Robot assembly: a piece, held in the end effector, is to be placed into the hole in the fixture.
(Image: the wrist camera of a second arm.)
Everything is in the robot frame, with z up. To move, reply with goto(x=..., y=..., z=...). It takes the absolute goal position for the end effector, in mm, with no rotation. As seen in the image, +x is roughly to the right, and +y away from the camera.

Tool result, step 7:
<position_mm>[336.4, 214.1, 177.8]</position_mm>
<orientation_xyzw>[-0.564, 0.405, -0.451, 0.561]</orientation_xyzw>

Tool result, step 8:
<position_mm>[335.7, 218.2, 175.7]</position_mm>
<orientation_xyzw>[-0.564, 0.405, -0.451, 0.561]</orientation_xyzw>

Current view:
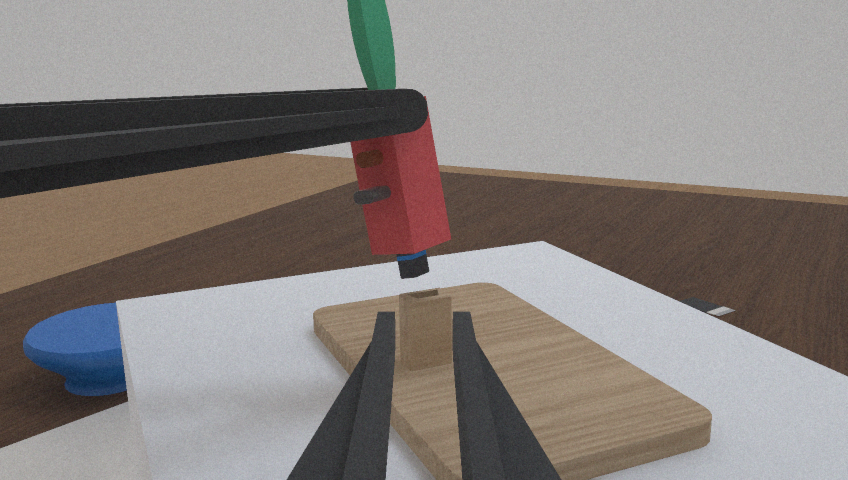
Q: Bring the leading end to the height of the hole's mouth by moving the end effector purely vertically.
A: goto(x=335.7, y=218.2, z=169.8)

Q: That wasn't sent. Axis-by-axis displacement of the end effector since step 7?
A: [-0.7, 4.1, -2.1]
